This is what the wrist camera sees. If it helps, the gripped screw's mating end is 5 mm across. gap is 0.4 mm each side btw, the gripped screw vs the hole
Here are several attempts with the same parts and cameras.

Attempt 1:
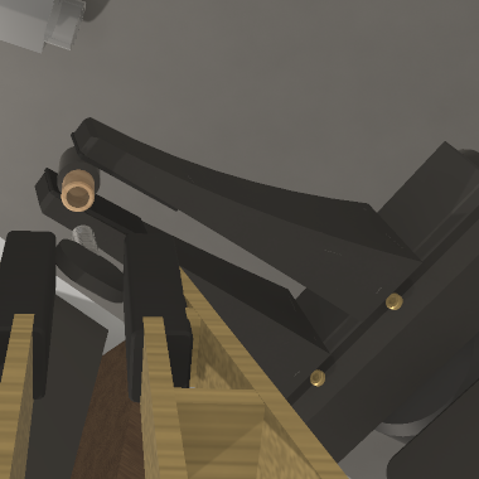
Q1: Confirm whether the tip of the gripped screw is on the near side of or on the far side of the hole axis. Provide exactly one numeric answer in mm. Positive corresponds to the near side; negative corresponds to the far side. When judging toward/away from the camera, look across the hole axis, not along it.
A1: 2.9
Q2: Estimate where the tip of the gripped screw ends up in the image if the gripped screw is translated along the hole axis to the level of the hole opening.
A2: (84, 186)
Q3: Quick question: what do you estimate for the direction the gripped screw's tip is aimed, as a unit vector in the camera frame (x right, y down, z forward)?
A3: [-0.12, -0.38, 0.92]

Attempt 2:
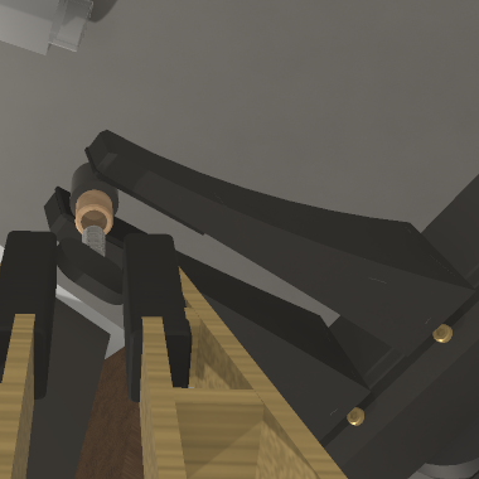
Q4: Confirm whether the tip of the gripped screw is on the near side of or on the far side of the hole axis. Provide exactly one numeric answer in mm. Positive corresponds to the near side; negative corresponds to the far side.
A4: -1.9
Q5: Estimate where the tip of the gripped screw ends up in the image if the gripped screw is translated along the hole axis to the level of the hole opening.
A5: (93, 229)
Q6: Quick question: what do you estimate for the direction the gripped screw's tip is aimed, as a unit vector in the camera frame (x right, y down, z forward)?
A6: [0.02, -0.38, 0.93]

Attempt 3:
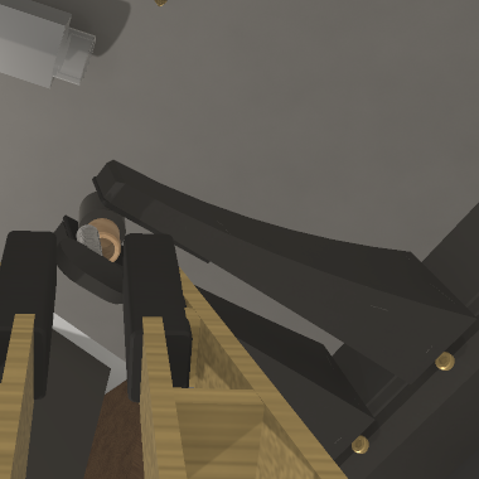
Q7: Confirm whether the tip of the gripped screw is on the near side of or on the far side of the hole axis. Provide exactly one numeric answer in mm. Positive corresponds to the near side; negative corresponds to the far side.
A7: 5.5
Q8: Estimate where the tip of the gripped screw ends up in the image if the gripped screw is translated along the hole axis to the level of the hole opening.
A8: (87, 226)
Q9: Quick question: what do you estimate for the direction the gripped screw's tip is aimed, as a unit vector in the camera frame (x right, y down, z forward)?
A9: [-0.05, -0.39, 0.92]

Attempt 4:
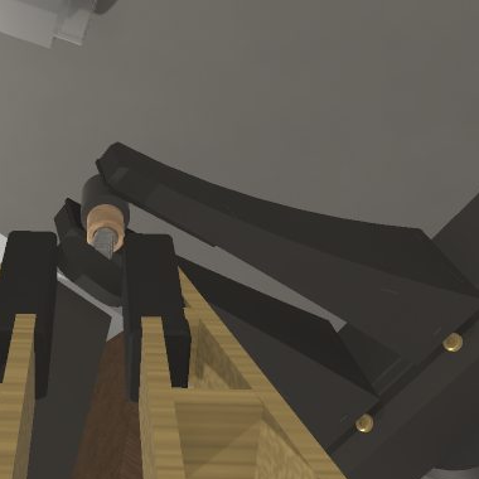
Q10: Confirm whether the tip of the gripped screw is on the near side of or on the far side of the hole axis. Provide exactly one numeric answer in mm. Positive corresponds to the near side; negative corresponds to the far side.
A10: 0.1
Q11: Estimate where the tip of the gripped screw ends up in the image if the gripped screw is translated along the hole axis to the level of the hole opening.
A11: (105, 237)
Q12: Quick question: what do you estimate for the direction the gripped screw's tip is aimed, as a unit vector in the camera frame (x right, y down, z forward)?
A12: [0.18, -0.34, 0.92]

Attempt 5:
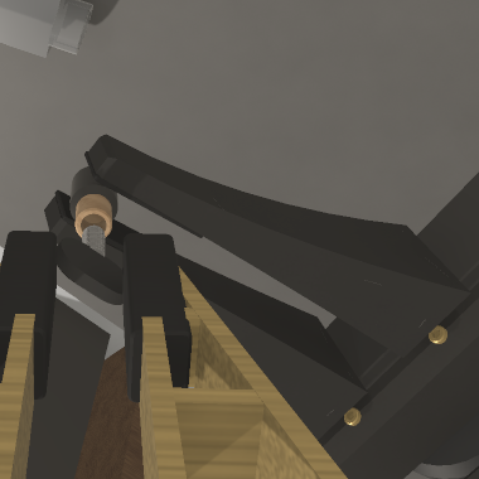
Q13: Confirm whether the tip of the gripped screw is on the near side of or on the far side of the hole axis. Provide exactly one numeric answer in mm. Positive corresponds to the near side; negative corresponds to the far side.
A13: 0.0
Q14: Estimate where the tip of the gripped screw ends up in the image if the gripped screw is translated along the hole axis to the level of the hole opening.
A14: (93, 225)
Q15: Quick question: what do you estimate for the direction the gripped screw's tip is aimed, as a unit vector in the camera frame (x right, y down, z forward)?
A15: [0.02, -0.38, 0.93]

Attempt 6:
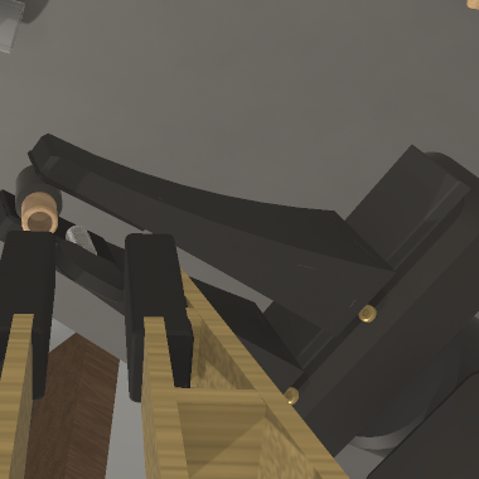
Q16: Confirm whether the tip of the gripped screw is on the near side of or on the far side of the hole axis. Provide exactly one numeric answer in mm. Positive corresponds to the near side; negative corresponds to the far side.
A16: 0.9
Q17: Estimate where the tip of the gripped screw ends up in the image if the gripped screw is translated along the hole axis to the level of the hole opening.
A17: (73, 216)
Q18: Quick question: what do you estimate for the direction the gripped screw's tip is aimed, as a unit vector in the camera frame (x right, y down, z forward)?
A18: [-0.19, -0.38, 0.90]

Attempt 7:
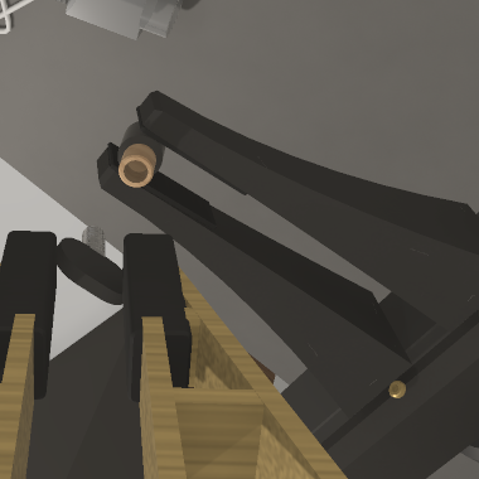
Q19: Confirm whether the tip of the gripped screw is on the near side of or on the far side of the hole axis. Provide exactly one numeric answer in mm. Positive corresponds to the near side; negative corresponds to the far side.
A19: -8.3
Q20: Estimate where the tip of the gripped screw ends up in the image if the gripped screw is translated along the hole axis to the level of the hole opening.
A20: (107, 196)
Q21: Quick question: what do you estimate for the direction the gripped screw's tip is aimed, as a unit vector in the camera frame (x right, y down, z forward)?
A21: [0.02, -0.38, 0.93]

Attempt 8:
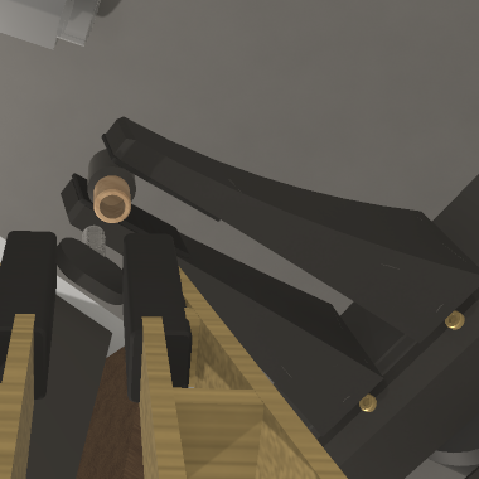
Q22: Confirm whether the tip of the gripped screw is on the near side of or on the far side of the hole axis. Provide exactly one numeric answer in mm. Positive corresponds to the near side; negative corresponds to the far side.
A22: -4.1
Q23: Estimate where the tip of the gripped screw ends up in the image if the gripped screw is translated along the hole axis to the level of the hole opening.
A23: (93, 224)
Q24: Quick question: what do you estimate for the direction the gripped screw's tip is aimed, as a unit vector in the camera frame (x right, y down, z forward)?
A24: [0.02, -0.38, 0.93]
